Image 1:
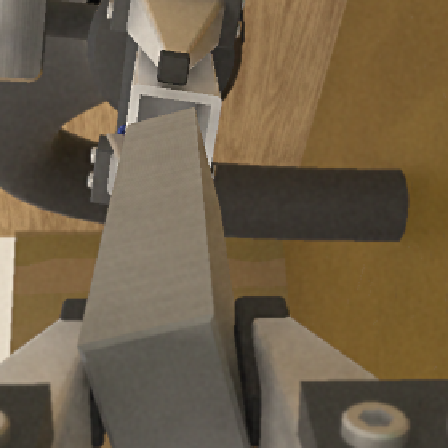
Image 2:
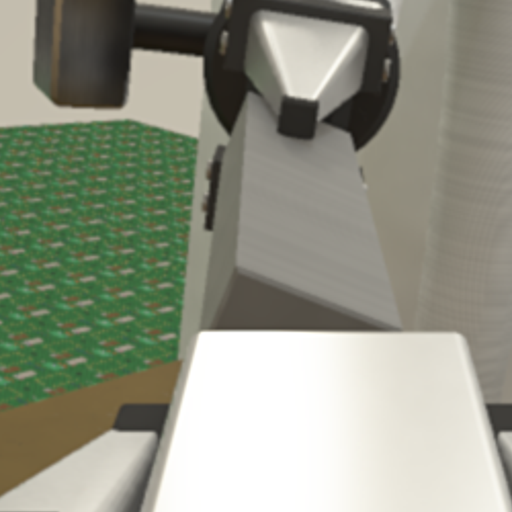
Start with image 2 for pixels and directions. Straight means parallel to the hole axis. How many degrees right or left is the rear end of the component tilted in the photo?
3° left.
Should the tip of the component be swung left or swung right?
It should be swung left.
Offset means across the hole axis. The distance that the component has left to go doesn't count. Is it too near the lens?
No
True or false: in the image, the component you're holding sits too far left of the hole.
True
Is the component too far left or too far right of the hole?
left
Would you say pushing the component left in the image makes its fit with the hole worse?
Yes
